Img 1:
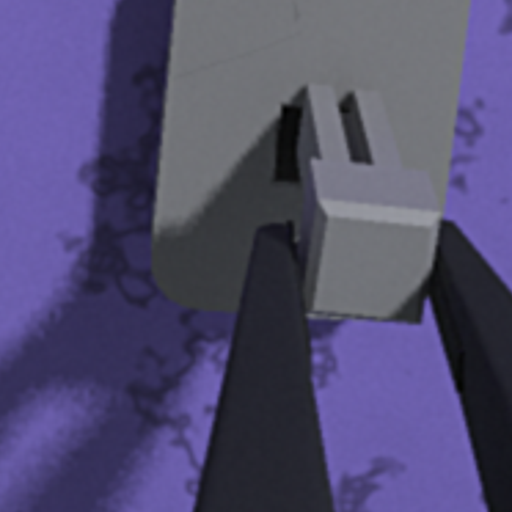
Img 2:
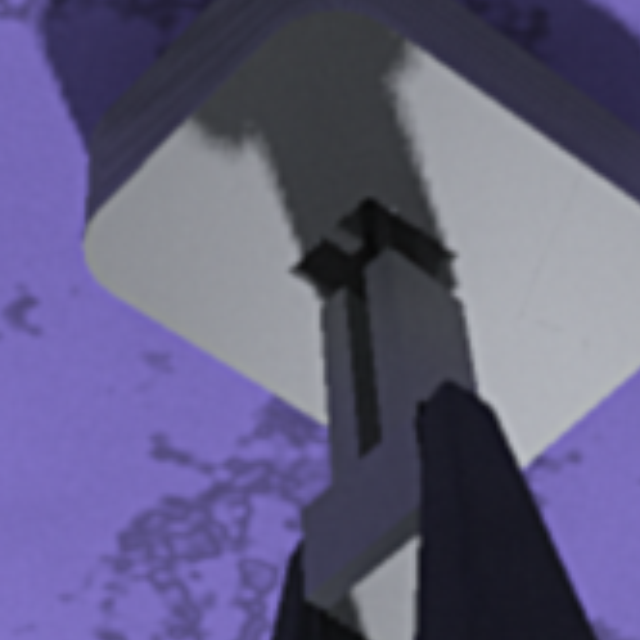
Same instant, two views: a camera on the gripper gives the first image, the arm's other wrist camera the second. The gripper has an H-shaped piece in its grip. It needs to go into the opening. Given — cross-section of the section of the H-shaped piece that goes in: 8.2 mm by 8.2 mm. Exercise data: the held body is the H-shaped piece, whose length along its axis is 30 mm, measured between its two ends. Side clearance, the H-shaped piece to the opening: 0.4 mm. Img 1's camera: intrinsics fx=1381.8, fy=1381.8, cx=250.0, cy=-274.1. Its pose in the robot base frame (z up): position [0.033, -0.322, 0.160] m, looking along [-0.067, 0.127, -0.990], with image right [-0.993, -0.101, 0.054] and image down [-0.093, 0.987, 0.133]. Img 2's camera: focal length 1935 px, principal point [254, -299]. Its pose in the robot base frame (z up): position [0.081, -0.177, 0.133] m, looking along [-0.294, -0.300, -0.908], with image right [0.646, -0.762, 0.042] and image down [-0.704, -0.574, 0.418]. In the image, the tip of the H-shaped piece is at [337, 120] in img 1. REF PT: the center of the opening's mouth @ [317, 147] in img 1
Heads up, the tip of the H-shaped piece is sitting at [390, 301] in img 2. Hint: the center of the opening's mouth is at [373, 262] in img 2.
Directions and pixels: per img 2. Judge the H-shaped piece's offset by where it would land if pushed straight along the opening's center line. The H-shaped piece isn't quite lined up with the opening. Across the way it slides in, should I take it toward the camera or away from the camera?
toward

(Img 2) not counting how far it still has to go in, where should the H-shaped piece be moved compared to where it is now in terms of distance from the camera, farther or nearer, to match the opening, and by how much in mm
nearer, 4.0 mm

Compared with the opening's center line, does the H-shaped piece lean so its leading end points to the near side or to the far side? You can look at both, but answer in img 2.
far side

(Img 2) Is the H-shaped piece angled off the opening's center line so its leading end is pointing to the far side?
yes

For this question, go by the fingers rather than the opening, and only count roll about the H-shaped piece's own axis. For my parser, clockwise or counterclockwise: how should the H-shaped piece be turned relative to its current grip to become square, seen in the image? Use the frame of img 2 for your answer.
counterclockwise
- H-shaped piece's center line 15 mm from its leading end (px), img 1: [352, 187]
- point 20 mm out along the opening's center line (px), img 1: [337, 236]
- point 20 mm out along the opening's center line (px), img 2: [400, 456]
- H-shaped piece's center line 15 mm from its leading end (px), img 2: [407, 439]
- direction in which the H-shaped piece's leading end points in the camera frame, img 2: [-0.02, -0.39, 0.92]
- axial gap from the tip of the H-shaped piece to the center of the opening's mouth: 0.3 mm
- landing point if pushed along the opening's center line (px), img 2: [390, 298]
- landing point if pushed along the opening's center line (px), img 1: [337, 119]
